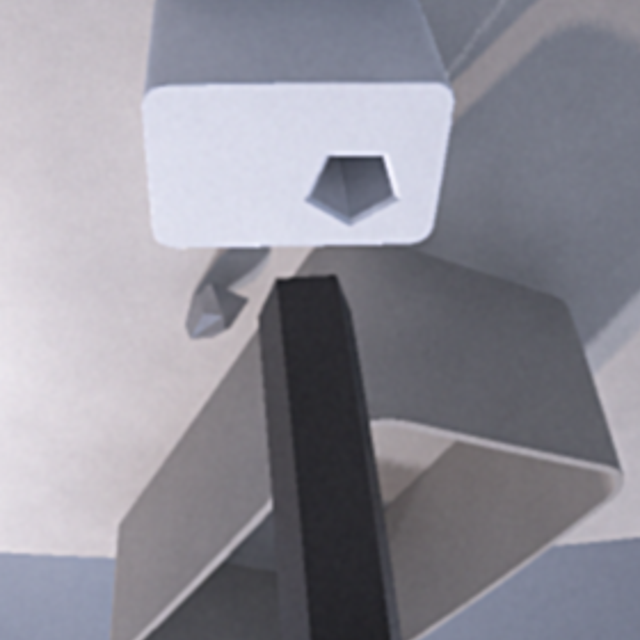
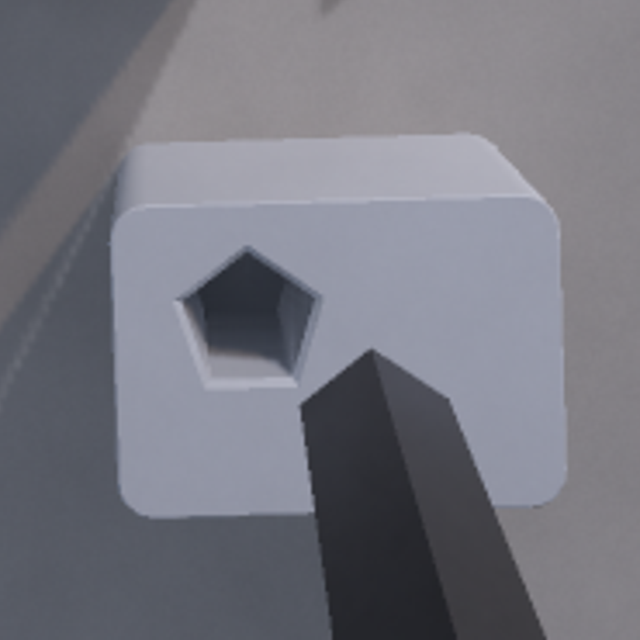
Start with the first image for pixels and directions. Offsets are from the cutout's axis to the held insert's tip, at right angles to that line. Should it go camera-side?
No.
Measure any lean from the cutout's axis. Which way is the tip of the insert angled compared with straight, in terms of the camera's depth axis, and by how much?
Toward the camera, 2°
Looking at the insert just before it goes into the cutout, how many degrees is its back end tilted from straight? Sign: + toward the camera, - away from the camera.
-2°
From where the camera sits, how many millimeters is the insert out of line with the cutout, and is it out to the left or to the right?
12 mm, to the left
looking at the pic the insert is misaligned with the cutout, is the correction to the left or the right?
to the right
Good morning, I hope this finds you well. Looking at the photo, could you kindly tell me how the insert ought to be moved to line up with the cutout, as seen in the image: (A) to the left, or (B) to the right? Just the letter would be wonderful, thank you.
B
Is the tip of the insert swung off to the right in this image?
No.
